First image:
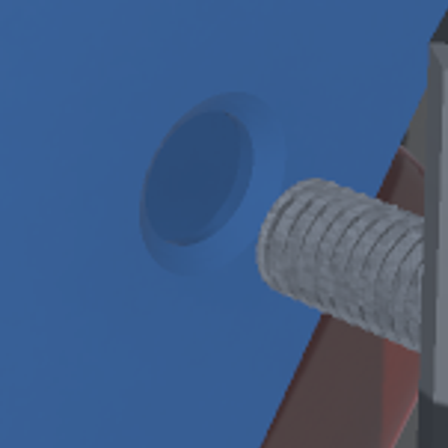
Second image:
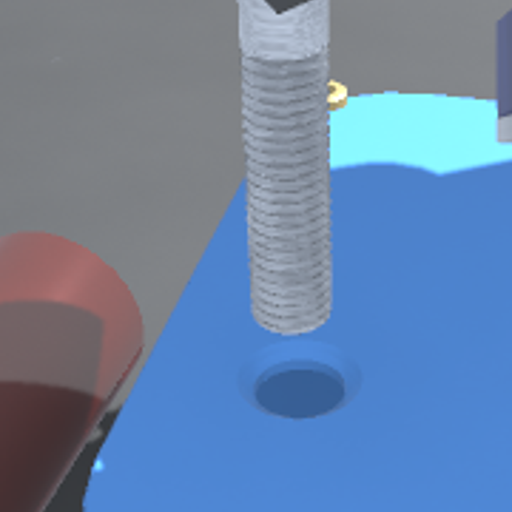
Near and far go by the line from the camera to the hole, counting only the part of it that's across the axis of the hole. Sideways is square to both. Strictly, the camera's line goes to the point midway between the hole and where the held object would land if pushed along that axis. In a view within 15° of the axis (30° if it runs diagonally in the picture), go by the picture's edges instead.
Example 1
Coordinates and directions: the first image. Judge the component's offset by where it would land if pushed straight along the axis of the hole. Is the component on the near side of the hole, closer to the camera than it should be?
No
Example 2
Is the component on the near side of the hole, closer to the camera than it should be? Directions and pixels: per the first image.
No
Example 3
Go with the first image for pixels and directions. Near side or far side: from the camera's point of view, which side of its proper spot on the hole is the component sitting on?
Far side
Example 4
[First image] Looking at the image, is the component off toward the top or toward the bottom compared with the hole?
It's off toward the bottom of the image.
